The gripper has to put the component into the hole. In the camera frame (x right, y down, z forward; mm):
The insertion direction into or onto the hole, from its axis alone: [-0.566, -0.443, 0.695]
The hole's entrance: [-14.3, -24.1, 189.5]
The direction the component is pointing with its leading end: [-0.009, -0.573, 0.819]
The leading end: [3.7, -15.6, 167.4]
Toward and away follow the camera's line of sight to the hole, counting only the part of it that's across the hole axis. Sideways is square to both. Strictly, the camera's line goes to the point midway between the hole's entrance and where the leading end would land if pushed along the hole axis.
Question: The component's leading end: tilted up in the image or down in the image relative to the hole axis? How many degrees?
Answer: 24.1° up

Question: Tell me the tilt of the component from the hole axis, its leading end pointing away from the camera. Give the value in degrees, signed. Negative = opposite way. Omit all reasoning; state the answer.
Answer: +24.8

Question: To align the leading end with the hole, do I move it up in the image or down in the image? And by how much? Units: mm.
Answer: 4.6 mm down
